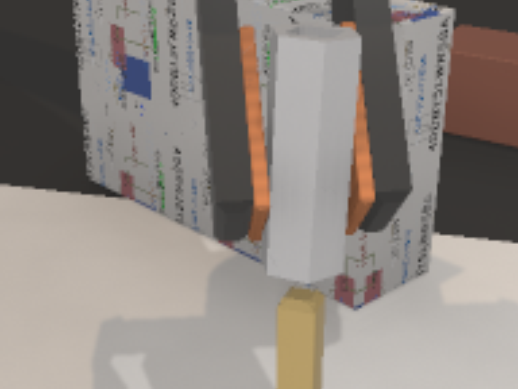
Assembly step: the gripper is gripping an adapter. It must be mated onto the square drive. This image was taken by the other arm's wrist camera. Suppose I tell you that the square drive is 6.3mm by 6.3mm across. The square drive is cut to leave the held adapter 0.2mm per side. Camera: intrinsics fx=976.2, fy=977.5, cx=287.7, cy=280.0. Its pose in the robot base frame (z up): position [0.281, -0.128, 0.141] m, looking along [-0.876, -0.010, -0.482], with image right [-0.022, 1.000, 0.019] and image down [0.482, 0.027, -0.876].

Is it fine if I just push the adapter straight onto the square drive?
No. Swing the adapter's top 4° closer to the camera, pivoting on its leading end. Roll it 3° counterclockwise, as seen from its top. Shift the adapter 1.2 mm farther from the camera. Then guide it straight on.
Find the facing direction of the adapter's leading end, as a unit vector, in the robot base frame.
[0.06, -0.03, -1.00]
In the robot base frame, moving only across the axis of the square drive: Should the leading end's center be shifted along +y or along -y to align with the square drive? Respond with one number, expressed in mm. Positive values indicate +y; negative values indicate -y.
0.3
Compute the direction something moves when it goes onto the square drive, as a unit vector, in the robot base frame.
[0.00, 0.00, -1.00]
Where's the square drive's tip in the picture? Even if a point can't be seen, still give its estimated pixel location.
(301, 294)
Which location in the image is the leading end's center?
(300, 266)
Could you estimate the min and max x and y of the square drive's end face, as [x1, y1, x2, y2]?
[281, 284, 322, 304]
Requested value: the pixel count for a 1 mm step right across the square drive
6.3
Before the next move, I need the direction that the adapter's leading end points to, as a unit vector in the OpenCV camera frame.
[-0.05, 0.90, 0.43]
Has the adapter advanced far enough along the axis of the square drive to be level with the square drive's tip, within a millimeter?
No
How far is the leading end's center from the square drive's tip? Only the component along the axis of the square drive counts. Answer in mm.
5.6 mm
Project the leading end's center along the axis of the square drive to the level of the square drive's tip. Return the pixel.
(299, 298)
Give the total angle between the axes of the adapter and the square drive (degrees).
4°
